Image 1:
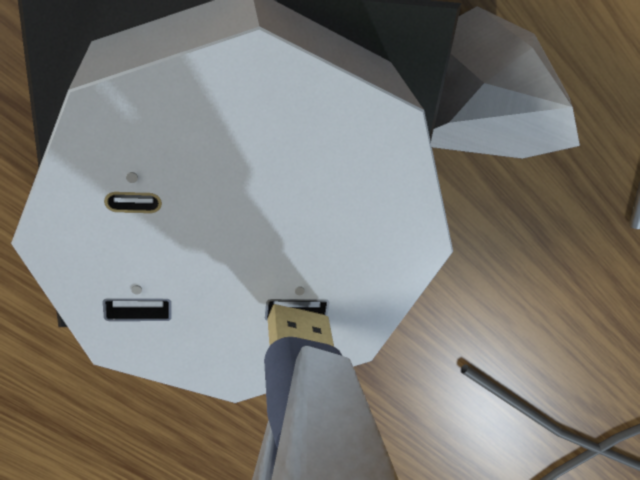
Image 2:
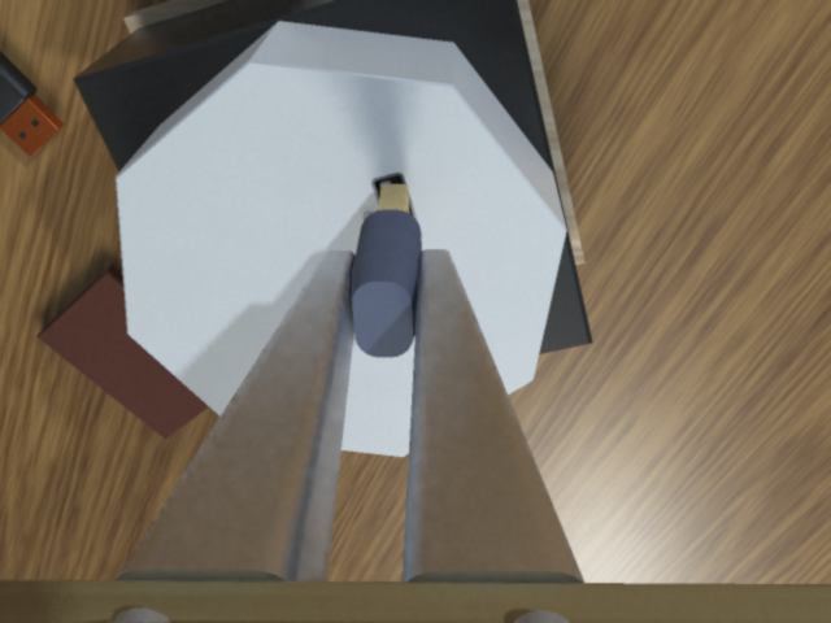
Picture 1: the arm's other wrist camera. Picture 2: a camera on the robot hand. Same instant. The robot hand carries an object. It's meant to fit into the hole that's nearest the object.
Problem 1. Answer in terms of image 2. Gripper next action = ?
Twist the object 15° counterclockwise, as seen from its back end. Then slide it straight in.

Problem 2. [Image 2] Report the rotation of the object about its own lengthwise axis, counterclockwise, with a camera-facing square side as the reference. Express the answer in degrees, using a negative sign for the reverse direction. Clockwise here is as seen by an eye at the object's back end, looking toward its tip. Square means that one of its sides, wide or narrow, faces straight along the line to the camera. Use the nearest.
9
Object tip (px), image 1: [298, 317]
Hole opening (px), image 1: [297, 310]
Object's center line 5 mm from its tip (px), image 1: [300, 333]
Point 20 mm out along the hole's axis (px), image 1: [309, 378]
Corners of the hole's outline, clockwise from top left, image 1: [268, 300], [327, 301], [324, 319], [266, 319]
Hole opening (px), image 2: [397, 209]
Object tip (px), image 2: [396, 216]
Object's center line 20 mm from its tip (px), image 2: [388, 275]
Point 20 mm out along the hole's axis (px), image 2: [389, 264]
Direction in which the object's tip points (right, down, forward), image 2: [0.04, -0.55, 0.84]
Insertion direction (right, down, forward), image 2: [0.04, -0.52, 0.85]
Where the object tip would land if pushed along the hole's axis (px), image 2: [397, 210]
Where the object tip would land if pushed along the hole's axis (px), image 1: [296, 310]
